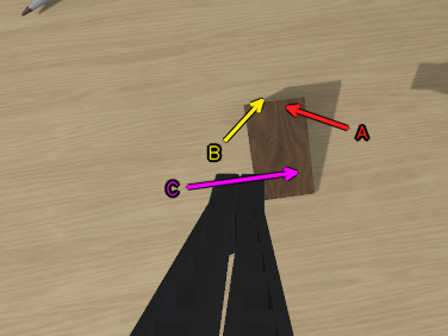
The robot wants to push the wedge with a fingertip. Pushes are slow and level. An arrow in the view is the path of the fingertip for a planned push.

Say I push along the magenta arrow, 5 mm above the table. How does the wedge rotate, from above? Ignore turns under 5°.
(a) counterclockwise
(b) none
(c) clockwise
a

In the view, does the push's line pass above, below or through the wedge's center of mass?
Below it

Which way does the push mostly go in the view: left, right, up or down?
right
